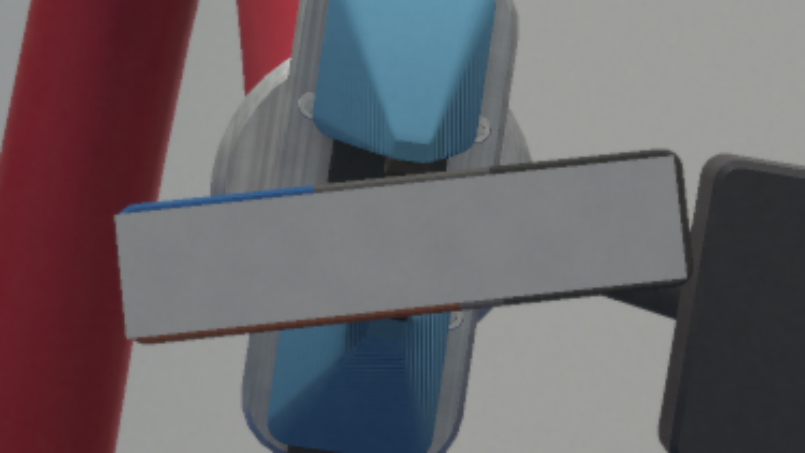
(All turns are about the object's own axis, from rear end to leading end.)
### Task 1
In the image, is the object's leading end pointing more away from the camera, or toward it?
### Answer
toward
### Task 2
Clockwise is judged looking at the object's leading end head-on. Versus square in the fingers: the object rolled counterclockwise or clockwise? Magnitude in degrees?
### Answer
counterclockwise, 14.2°
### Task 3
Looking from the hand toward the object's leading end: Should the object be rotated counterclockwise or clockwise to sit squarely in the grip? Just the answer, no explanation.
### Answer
counterclockwise
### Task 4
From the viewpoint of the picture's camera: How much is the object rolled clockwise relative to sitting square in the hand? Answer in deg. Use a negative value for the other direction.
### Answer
-14.2
